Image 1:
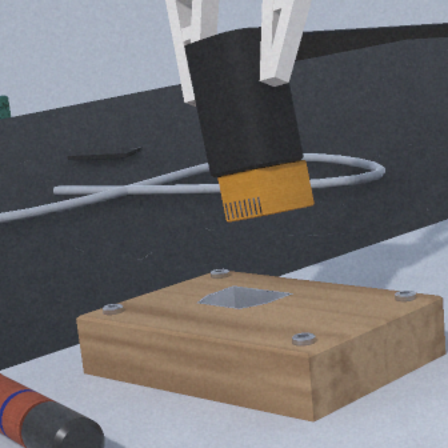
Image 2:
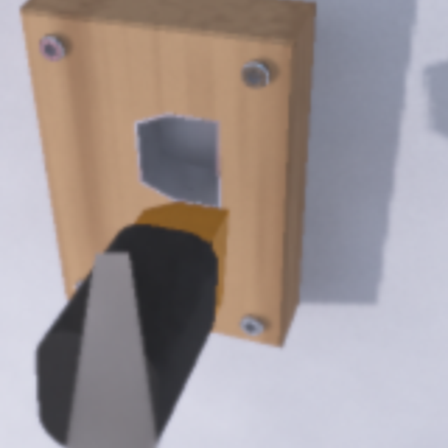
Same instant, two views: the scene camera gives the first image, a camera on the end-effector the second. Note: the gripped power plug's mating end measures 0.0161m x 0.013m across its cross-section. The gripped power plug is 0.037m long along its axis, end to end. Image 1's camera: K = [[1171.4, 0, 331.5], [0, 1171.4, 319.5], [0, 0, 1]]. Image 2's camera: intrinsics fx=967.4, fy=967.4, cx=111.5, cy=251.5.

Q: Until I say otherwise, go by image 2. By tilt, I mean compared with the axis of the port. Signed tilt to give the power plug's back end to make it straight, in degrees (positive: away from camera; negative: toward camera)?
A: +11.1°

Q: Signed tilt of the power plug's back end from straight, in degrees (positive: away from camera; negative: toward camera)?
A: -11.1°

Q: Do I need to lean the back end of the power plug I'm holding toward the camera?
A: No.

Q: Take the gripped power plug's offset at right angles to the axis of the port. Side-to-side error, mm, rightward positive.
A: 7.6 mm
